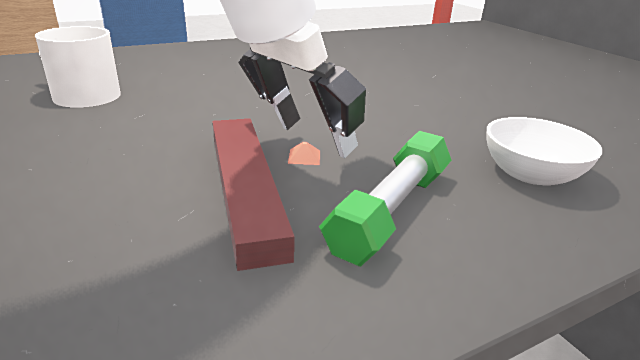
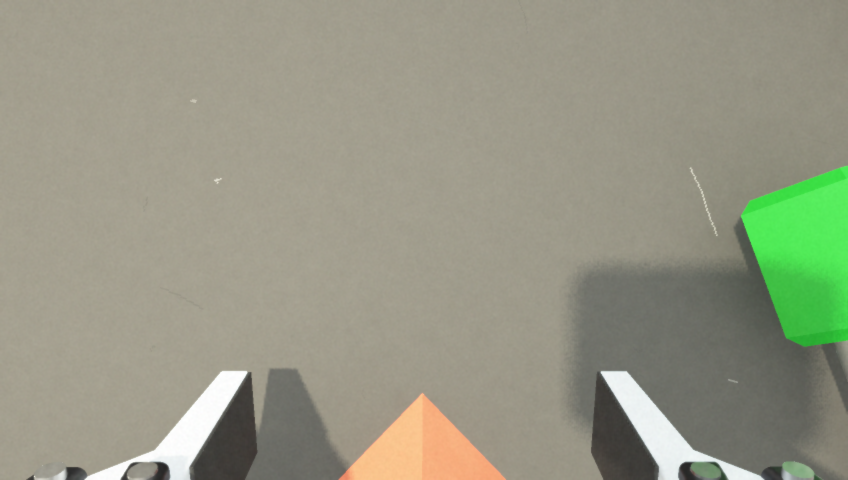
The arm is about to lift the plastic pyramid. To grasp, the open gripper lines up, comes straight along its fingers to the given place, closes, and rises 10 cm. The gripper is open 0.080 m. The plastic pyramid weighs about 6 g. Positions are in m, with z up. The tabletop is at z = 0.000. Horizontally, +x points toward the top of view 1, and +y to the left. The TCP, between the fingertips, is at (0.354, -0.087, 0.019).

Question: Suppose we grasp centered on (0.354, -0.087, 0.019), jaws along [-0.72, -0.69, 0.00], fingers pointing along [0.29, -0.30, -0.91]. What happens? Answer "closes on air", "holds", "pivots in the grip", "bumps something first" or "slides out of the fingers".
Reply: closes on air
